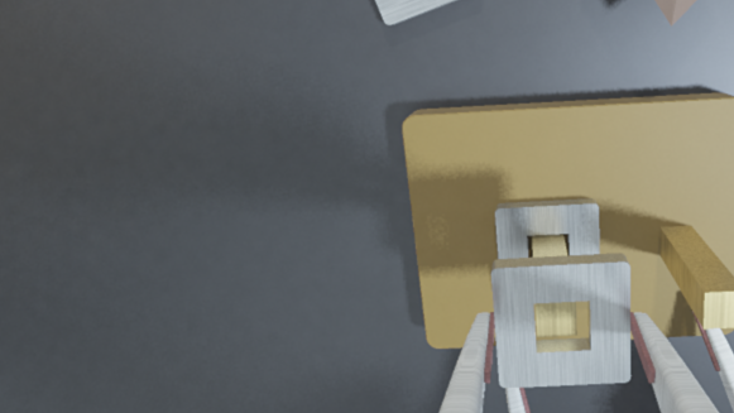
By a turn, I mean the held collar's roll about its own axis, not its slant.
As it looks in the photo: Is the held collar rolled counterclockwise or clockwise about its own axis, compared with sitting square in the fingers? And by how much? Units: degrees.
Counterclockwise, 3.2°

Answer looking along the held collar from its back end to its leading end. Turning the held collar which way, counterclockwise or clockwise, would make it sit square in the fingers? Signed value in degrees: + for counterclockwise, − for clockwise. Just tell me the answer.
-3.2

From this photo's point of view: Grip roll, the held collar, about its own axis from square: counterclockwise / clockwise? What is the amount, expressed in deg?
Counterclockwise, 3.2°
